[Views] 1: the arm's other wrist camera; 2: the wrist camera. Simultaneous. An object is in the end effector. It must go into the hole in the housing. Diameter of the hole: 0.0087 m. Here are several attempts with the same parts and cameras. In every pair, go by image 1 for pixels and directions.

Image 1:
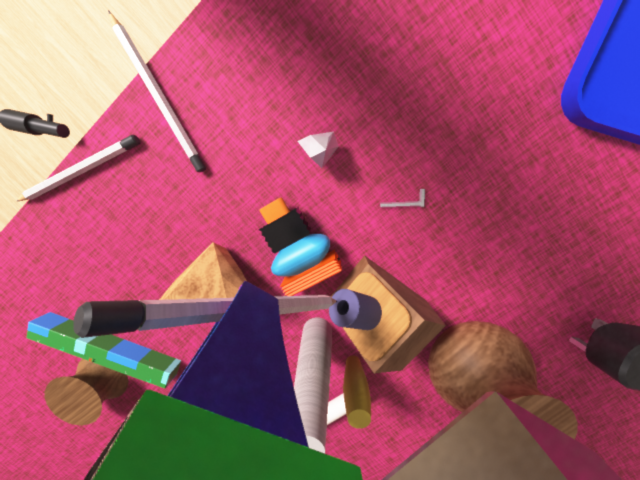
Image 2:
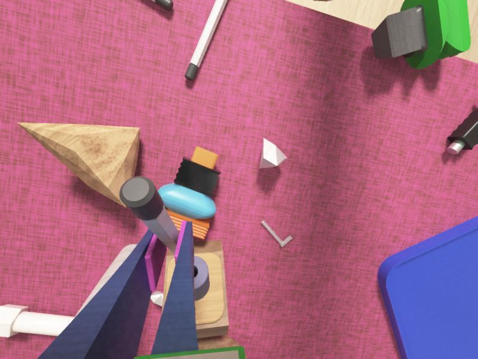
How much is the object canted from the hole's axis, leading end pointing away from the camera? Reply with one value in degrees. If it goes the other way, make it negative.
11
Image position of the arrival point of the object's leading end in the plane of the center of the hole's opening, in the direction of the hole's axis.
[338, 301]
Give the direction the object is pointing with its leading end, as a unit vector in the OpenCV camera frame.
[0.53, 0.16, 0.84]
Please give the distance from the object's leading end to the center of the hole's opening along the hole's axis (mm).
2 mm

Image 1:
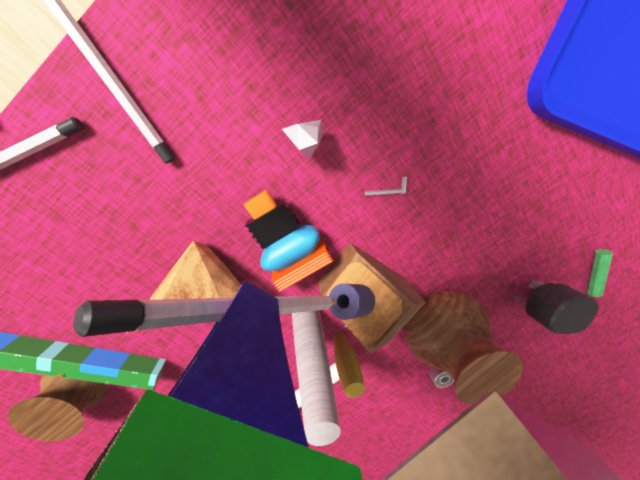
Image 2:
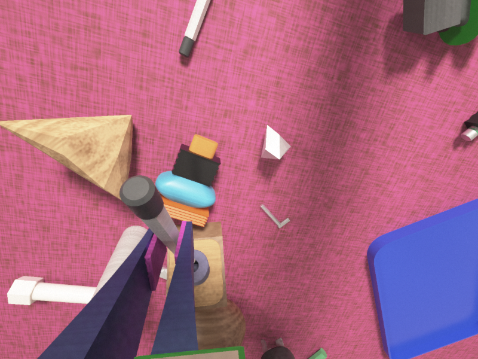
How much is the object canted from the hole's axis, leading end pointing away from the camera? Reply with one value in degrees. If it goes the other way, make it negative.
0
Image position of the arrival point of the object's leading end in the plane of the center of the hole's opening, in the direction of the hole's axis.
[342, 301]
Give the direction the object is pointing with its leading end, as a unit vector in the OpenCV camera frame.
[0.53, 0.16, 0.83]
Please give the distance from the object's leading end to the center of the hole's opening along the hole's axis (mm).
7 mm

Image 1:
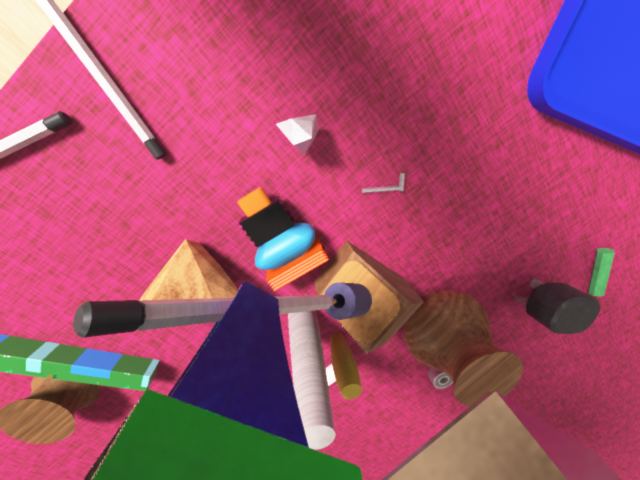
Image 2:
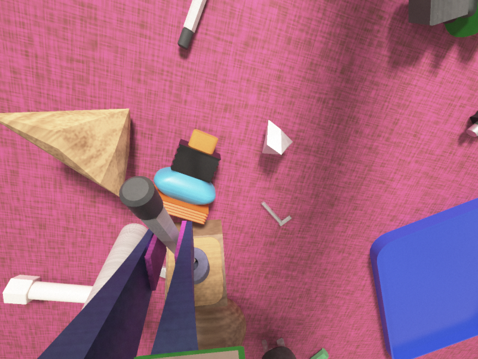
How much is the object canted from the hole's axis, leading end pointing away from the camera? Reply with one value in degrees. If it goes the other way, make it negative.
0
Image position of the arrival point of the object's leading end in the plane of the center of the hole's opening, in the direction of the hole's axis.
[338, 300]
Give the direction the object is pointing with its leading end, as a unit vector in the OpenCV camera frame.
[0.53, 0.16, 0.83]
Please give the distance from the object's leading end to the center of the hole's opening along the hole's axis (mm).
2 mm

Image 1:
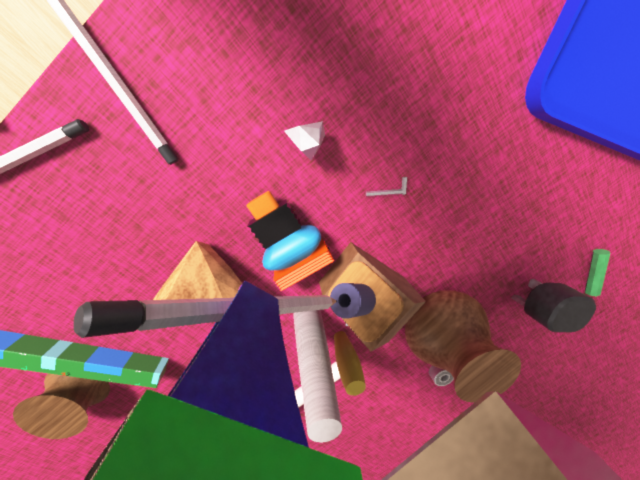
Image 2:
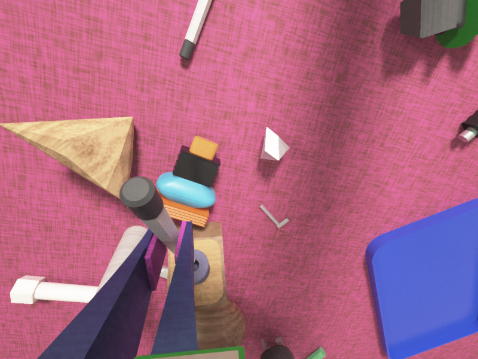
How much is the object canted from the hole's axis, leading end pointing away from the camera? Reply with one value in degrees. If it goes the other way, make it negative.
0
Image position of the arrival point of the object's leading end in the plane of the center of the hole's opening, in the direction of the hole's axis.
[344, 300]
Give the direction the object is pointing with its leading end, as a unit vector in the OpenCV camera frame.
[0.53, 0.16, 0.84]
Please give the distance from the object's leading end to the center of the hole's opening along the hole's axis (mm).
10 mm
